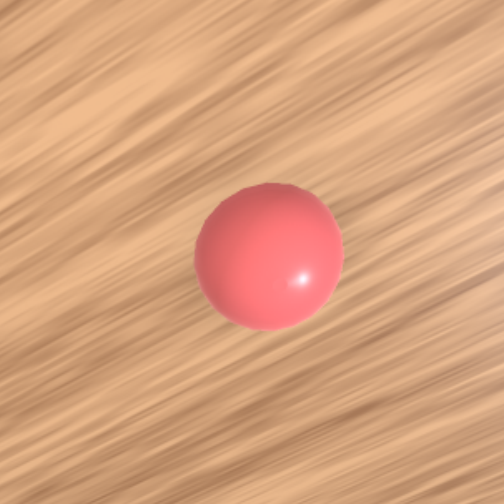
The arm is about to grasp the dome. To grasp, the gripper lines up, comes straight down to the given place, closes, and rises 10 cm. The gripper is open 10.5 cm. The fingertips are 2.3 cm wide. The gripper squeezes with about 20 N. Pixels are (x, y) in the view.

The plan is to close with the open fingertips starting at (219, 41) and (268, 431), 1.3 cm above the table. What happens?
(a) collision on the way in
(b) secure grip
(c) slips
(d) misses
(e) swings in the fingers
c
